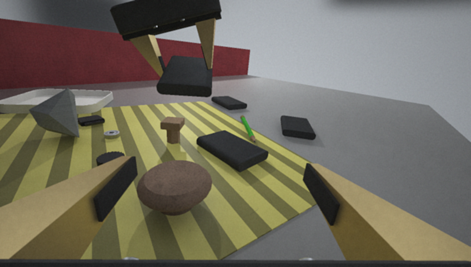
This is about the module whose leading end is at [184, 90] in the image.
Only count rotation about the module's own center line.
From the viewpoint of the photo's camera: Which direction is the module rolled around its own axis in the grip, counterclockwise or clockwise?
clockwise

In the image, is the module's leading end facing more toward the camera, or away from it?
toward

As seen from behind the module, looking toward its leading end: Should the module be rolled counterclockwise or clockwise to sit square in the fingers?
clockwise

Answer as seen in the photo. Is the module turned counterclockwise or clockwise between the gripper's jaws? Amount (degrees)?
18° clockwise

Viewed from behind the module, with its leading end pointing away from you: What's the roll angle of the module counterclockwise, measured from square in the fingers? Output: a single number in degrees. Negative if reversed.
+18
